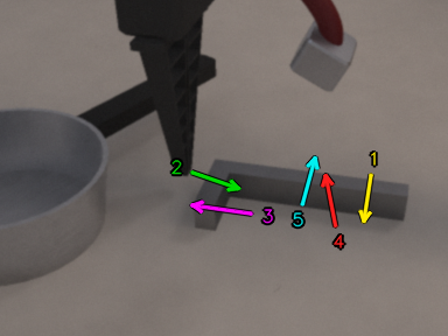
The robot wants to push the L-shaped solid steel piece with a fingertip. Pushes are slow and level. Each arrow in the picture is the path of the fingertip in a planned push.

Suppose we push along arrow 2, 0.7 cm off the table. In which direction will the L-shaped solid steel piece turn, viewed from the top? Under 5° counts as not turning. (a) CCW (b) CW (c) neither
c
